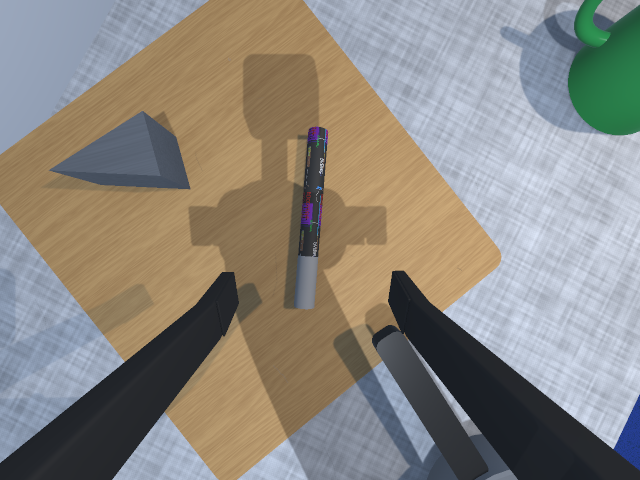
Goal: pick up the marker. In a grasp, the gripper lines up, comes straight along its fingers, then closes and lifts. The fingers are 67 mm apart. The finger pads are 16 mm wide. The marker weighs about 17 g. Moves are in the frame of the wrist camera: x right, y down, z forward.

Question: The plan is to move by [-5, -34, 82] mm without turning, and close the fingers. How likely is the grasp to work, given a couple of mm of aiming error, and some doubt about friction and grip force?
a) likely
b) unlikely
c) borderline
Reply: c

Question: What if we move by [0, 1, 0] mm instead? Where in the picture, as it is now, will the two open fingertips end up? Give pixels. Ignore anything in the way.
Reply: [236, 290] and [389, 288]

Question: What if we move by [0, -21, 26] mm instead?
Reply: [253, 240] and [376, 239]

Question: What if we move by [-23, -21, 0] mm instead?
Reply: [183, 239] and [337, 239]

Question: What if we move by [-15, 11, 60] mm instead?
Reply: [244, 287] and [343, 286]
